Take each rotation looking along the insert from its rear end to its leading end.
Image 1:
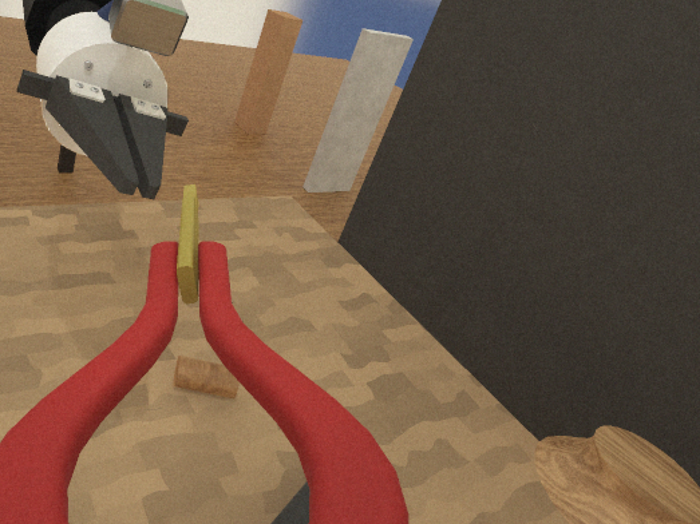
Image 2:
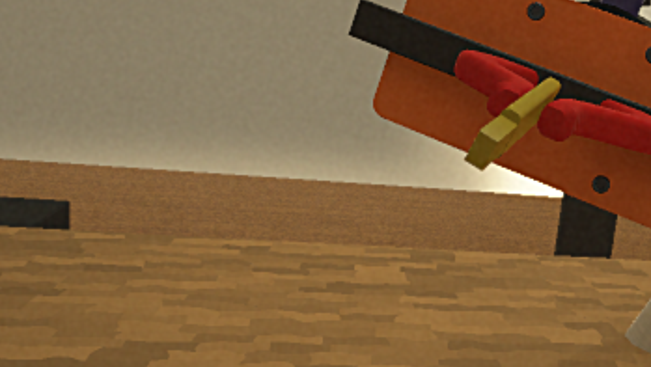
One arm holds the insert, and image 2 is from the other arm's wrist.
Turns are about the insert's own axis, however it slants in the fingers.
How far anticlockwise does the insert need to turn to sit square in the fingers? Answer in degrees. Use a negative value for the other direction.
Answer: -10
